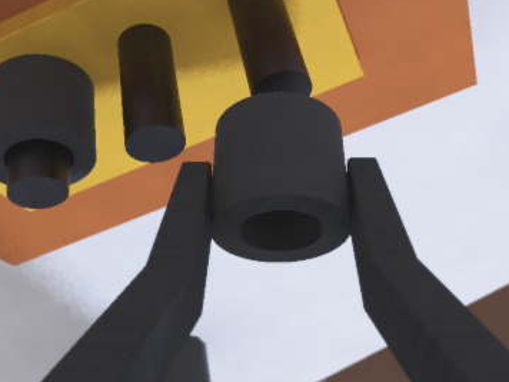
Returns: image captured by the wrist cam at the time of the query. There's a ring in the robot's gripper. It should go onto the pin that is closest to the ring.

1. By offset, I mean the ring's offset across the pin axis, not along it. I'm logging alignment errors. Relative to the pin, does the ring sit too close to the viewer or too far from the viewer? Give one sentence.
It sits too far from the viewer.
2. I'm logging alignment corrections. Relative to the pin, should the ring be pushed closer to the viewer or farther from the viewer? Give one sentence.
It should be pushed closer to the viewer.
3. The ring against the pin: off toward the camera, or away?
away
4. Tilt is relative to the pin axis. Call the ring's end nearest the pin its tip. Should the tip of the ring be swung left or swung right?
It should be swung left.
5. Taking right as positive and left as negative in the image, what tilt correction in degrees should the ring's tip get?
-10.8°
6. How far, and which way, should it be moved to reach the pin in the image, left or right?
3 mm right
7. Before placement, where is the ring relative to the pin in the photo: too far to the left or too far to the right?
It's too far to the left.
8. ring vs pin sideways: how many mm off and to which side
3 mm, left
